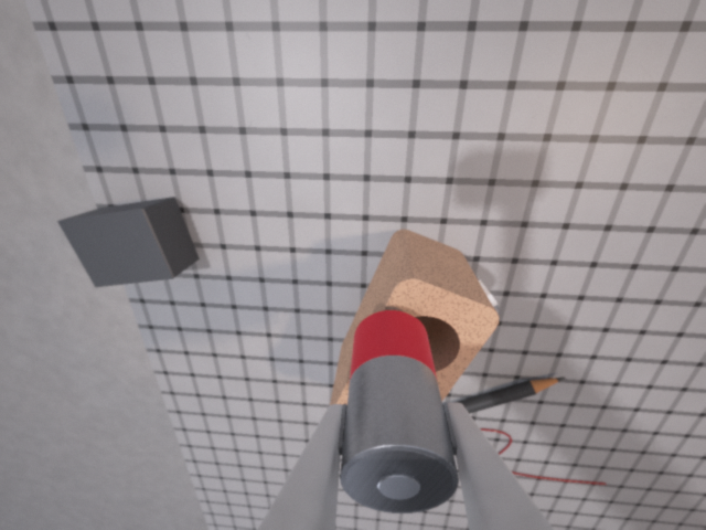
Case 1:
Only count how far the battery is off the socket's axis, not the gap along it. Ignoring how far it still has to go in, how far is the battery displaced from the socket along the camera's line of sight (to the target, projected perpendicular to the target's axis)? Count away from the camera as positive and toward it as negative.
-9 mm
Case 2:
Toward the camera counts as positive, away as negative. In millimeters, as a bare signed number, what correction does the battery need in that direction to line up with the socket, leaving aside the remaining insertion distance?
-9
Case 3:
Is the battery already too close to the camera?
Yes
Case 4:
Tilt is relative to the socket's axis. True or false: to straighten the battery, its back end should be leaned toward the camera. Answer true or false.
true
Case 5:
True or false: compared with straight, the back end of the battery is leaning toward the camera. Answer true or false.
false
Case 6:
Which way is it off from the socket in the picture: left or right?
Left
